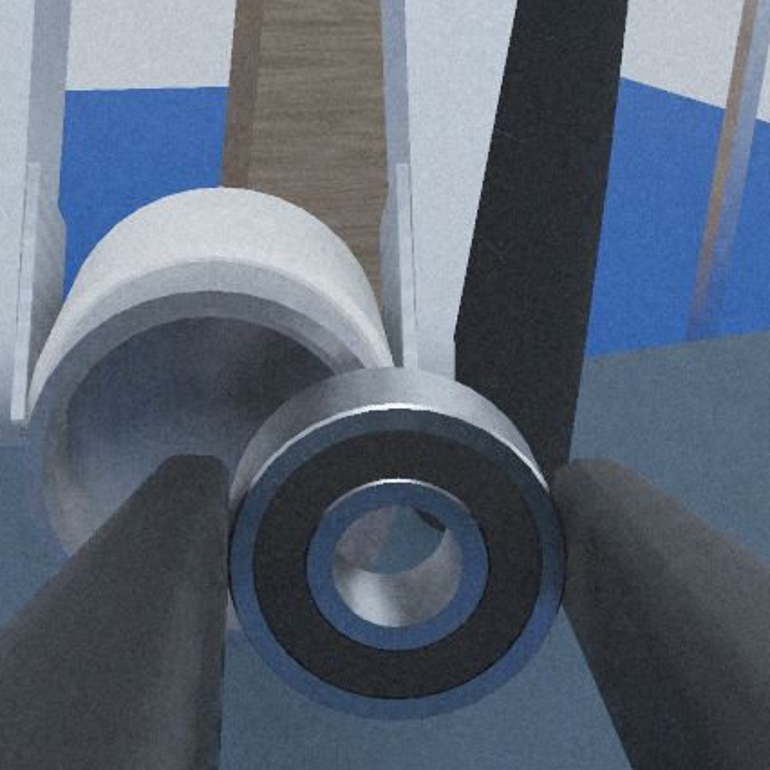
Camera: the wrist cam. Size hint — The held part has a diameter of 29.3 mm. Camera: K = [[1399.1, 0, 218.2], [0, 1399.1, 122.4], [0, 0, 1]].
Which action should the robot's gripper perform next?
Shift the held part 16.1 mm to the left and 4.2 mm toward the viewer. Then push it straight in.
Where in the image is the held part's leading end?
(386, 518)
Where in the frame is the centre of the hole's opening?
(211, 473)
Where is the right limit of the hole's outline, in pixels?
(370, 464)
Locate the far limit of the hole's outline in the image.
(222, 619)
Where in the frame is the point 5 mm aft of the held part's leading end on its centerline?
(392, 543)
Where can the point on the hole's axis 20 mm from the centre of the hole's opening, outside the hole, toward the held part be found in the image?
(202, 576)
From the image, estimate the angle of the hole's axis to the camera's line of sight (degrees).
24
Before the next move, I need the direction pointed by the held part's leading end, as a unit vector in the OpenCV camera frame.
[0.02, -0.17, 0.99]
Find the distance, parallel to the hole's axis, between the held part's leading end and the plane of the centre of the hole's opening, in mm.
2.7 mm
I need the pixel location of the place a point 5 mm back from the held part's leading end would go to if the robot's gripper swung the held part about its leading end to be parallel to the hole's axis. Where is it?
(391, 543)
